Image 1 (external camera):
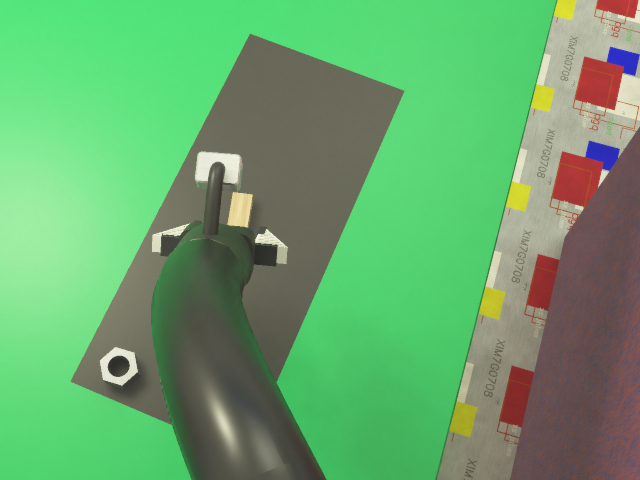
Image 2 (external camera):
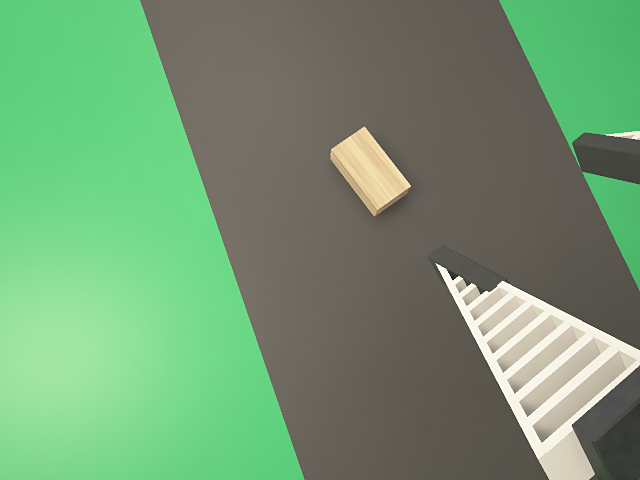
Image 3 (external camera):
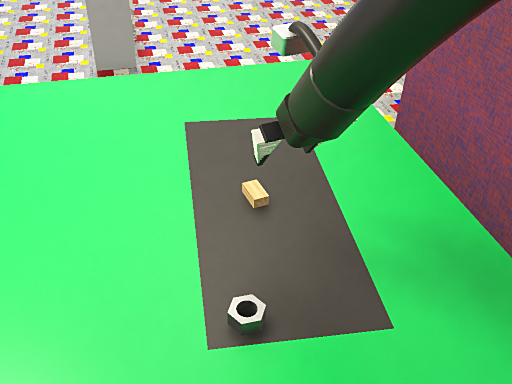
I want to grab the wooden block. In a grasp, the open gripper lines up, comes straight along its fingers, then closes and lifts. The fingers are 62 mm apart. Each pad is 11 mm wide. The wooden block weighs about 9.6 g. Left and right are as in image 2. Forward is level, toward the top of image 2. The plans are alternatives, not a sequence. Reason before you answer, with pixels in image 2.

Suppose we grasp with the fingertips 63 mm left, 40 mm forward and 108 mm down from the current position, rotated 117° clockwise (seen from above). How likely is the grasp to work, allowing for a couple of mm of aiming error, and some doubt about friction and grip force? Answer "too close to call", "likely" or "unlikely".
Open fingertips: (323, 136) and (343, 238)
Their height above the table: 7 mm
Way in: clear.
The fingers overlap it by 4 mm from their tips.
They meet a corner or a slope.
That's too steep for friction to hold.
Answer: unlikely

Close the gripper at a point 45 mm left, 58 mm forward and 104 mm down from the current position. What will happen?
Open fingertips: (322, 187) and (406, 124)
Their height above the table: 11 mm
Way in: clear.
The fingers overlap it by 10 mm from their tips.
Width at the pads: 23 mm
Once gripped, the pads press on it head-on.
Weight: about 9.6 g
Center of mass: (369, 172)
The pads can hold that.
Answer: It's held firmly, and lifts cleanly.

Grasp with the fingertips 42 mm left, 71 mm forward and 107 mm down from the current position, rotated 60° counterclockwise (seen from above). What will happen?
Open fingertips: (359, 86) and (376, 186)
Their height above the table: 7 mm
Way in: a finger hits the wooden block at (402, 189).
Answer: A finger hits the wooden block on the way in.

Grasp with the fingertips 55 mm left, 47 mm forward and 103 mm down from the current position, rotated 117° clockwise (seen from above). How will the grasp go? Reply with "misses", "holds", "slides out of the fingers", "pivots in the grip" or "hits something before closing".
Open fingertips: (336, 123) and (358, 225)
Their height above the table: 12 mm
Way in: clear.
The fingers overlap it by 7 mm from their tips.
They meet a corner or a slope.
That's too steep for friction to hold.
Answer: slides out of the fingers
